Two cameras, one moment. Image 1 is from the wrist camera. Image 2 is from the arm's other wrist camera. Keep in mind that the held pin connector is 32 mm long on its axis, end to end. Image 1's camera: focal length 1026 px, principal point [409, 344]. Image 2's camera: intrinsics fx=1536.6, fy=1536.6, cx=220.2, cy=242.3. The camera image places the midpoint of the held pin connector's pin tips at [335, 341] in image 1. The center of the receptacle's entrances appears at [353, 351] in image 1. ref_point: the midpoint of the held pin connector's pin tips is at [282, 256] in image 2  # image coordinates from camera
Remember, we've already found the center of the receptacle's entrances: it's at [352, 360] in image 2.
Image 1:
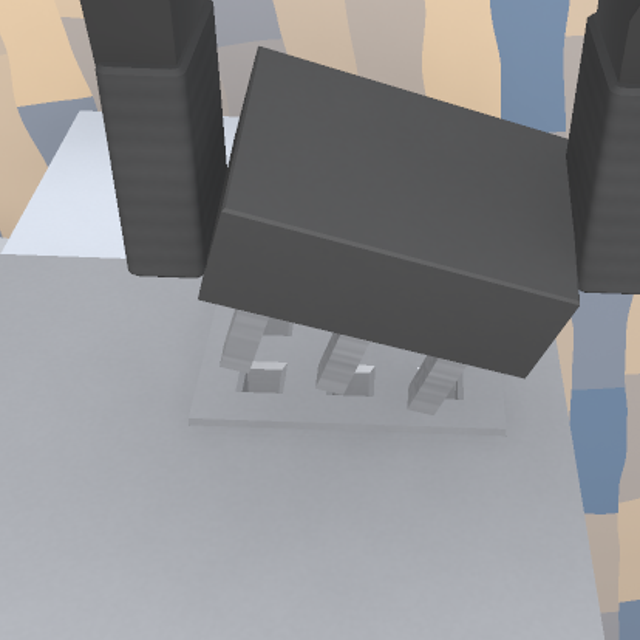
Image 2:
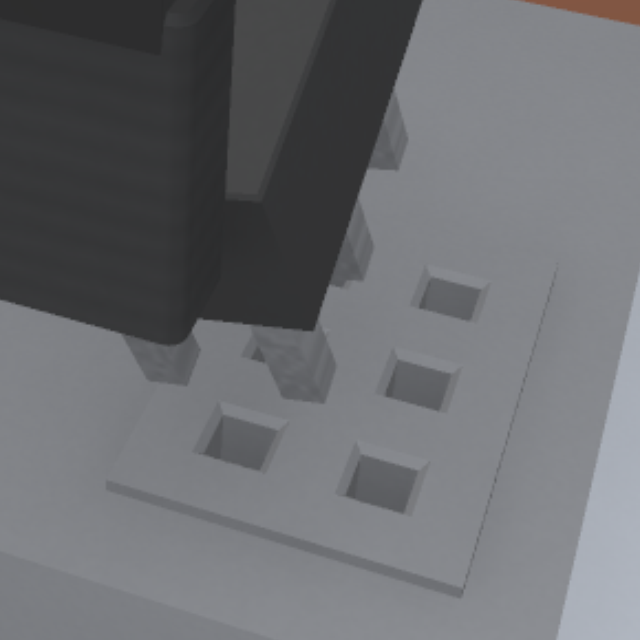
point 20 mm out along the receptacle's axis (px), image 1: [354, 230]
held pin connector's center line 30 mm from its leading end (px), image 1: [408, 182]
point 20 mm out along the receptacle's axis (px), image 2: [376, 176]
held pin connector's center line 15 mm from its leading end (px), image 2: [235, 141]
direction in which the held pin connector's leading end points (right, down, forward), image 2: [0.27, 0.61, 0.75]
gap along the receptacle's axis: 7.8 mm
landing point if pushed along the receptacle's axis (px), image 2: [276, 323]
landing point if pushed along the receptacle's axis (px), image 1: [335, 387]

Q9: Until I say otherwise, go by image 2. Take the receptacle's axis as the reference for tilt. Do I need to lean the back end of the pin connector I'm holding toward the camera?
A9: No.

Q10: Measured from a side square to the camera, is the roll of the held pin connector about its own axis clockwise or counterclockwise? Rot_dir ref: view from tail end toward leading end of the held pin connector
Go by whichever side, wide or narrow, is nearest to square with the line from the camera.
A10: clockwise

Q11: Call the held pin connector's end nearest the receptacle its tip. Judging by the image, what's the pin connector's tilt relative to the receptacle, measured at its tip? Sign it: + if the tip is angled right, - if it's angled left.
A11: 17°

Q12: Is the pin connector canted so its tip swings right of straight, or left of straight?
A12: Right

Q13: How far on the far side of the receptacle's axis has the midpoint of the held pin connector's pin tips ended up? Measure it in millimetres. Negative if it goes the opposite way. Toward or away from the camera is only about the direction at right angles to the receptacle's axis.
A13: +3.6

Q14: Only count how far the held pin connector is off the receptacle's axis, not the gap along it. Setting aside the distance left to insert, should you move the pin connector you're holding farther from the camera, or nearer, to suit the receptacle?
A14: Nearer

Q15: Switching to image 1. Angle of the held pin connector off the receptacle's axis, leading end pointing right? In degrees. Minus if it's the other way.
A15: -16

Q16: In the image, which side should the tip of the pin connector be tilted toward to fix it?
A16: Right
